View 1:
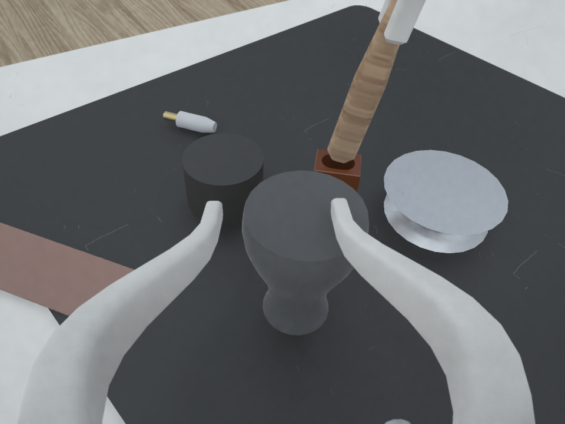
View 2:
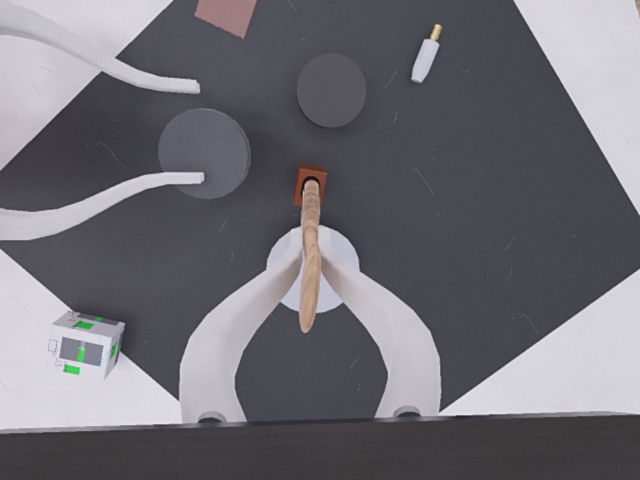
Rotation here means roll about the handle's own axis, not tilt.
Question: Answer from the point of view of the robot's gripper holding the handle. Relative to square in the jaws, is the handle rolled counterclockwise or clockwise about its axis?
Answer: clockwise

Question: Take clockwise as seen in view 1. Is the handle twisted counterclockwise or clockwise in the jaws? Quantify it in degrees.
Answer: clockwise, 12°

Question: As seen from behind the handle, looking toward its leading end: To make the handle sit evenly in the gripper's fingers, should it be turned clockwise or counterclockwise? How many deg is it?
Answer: counterclockwise, 12°

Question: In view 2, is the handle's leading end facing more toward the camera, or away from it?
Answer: away
